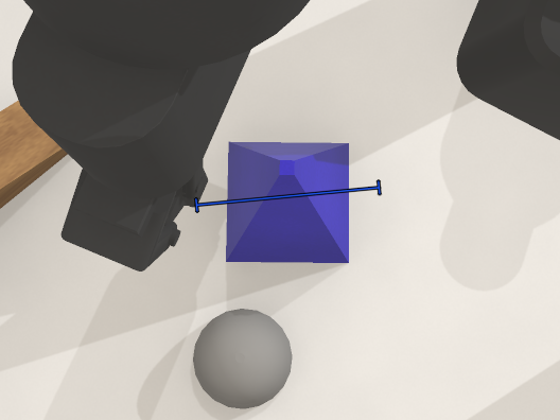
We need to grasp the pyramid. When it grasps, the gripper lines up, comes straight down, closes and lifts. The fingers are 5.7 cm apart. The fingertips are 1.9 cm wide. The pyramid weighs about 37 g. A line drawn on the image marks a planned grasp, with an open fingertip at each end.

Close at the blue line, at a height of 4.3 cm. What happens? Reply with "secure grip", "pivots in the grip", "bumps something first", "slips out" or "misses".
secure grip
